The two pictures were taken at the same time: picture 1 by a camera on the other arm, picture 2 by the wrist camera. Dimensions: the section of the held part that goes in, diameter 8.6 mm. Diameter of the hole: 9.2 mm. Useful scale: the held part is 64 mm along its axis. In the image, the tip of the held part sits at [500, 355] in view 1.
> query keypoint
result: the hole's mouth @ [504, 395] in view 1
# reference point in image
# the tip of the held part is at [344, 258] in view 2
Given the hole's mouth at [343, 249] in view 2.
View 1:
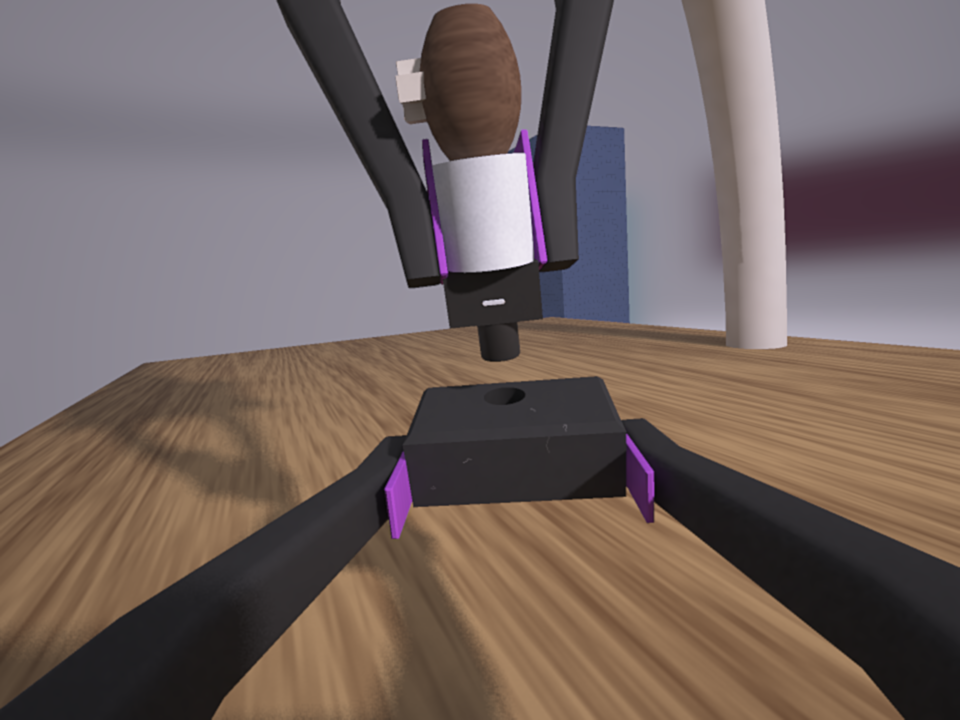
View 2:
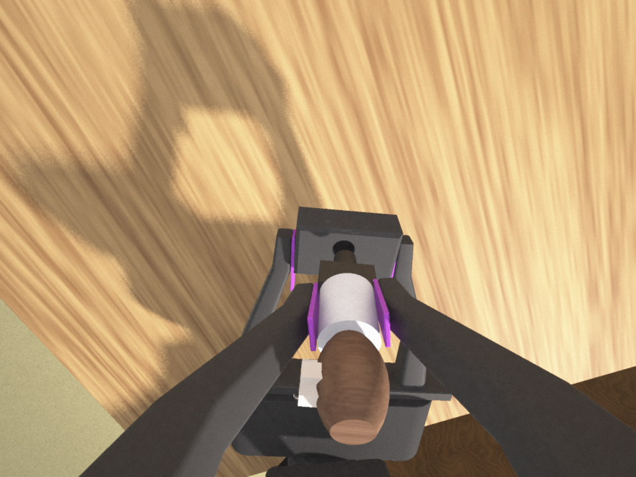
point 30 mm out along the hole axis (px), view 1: [492, 258]
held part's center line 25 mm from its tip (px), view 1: [487, 238]
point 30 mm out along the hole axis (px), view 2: [347, 303]
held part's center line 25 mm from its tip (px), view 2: [347, 305]
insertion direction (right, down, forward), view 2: [0.01, -0.57, 0.82]
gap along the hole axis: 8.6 mm
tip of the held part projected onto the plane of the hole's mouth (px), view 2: [343, 245]
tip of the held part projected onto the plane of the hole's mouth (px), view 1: [504, 391]
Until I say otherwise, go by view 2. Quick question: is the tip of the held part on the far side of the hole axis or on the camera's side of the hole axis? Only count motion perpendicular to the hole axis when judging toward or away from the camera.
camera's side
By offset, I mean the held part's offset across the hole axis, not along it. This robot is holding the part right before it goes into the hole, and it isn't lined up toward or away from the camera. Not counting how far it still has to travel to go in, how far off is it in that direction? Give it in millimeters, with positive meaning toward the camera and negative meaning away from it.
+2.1 mm
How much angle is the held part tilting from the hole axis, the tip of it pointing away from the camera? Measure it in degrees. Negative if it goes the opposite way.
2
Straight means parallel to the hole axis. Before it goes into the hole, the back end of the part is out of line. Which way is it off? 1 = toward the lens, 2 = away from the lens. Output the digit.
1
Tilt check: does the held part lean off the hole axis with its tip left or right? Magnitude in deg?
1° right
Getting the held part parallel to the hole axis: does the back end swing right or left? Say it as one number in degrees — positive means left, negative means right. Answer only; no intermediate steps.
-1
